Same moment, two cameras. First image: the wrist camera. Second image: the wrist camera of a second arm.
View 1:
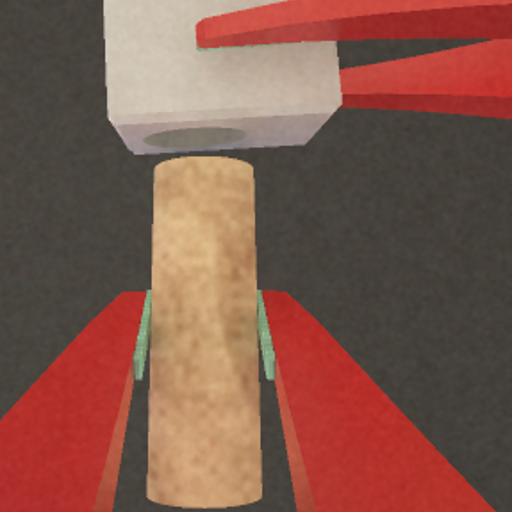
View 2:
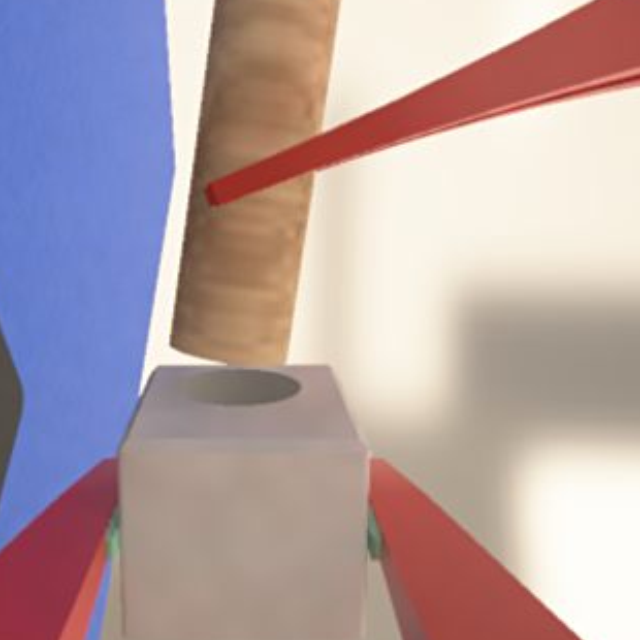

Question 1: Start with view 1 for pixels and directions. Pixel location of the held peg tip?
(203, 170)
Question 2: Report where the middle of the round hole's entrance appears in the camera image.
(195, 138)
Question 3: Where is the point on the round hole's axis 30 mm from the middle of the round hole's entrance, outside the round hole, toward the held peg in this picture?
(202, 259)
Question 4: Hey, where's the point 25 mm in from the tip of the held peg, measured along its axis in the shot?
(204, 270)
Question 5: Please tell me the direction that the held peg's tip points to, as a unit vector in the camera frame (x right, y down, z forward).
[0.00, -0.96, 0.30]
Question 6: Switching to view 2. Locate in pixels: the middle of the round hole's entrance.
(239, 385)
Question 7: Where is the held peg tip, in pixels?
(228, 351)
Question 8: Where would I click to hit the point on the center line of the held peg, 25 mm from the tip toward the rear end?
(244, 232)
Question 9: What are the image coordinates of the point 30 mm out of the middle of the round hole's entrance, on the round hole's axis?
(239, 245)
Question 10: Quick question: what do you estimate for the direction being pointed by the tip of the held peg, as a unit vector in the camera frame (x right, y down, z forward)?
[-0.14, 0.98, 0.10]
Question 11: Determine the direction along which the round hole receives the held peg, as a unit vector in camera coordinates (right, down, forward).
[0.00, 0.99, 0.16]
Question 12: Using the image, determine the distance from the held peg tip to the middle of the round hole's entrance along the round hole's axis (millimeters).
8.0
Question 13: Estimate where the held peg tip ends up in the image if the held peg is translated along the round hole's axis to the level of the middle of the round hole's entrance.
(228, 388)
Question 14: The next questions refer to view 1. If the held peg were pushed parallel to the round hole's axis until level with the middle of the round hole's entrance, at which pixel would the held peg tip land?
(201, 139)
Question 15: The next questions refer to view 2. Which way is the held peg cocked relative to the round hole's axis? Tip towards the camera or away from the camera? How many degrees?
3 degrees towards
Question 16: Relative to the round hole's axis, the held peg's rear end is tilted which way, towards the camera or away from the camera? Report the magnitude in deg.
3 degrees away
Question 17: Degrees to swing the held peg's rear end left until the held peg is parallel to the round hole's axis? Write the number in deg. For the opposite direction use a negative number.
8
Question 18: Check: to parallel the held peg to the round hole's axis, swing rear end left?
Yes
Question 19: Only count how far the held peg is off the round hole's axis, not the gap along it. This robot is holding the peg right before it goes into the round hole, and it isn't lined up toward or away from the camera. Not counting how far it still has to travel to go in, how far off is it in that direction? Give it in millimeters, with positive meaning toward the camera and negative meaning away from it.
+1.6 mm
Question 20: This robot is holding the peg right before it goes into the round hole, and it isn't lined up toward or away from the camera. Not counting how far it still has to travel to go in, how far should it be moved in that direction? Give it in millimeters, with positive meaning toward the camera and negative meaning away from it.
-1.6 mm
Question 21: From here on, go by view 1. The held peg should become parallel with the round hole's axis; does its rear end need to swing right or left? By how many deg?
3 degrees right
